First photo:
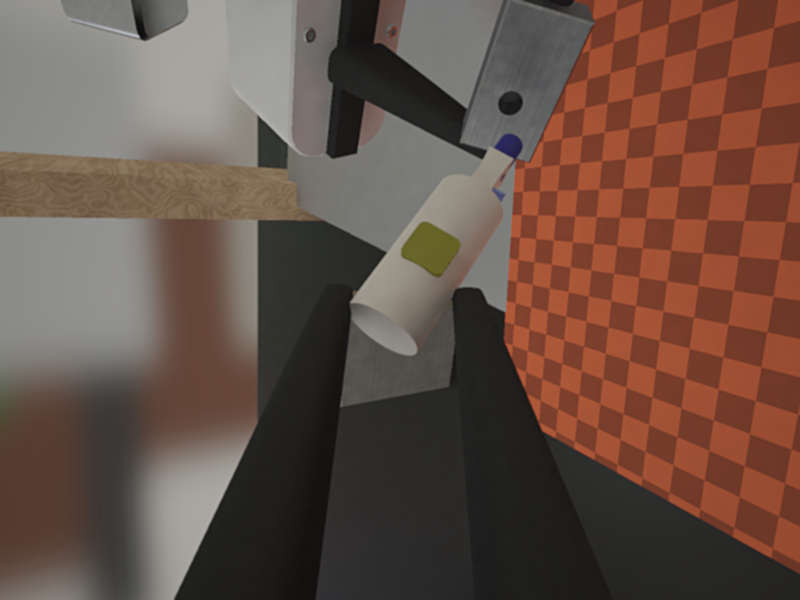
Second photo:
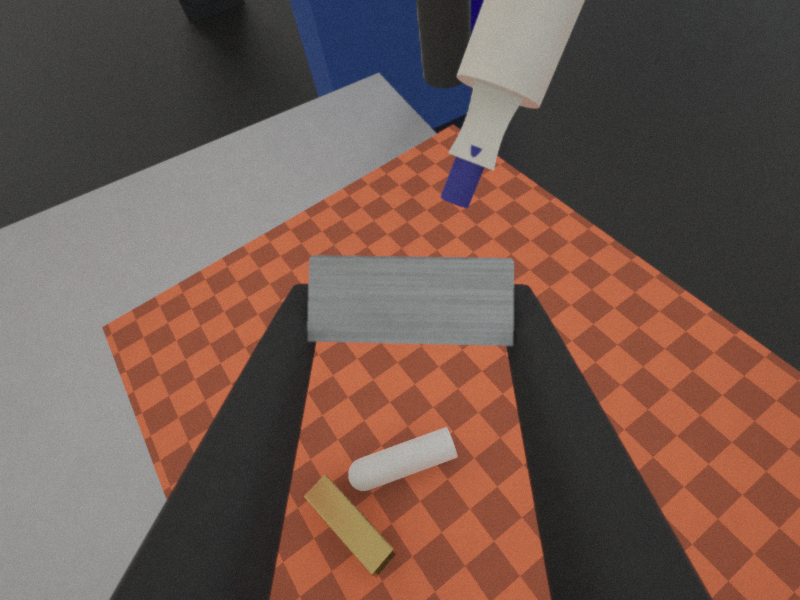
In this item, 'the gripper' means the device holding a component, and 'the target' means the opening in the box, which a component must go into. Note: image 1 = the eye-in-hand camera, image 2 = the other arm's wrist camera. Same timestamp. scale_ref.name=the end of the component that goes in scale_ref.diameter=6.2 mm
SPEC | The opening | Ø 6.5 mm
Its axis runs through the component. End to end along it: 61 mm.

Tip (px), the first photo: (511, 143)
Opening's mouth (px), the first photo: (510, 103)
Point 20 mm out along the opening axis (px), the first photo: (510, 138)
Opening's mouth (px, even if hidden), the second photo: (431, 262)
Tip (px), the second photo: (454, 203)
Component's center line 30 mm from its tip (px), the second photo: (513, 51)
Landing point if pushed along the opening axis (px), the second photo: (453, 263)
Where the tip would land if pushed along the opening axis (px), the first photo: (511, 121)
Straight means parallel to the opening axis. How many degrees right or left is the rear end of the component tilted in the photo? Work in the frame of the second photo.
21° right.
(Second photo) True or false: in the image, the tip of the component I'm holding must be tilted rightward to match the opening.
True
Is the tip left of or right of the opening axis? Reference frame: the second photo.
Right
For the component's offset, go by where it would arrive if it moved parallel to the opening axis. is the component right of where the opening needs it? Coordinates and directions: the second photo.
yes
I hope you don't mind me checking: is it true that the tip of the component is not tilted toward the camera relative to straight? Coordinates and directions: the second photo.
Yes
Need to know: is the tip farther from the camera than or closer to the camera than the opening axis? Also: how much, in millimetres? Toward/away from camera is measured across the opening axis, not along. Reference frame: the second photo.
Farther, 2 mm
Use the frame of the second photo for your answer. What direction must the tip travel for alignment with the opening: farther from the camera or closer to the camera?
Closer
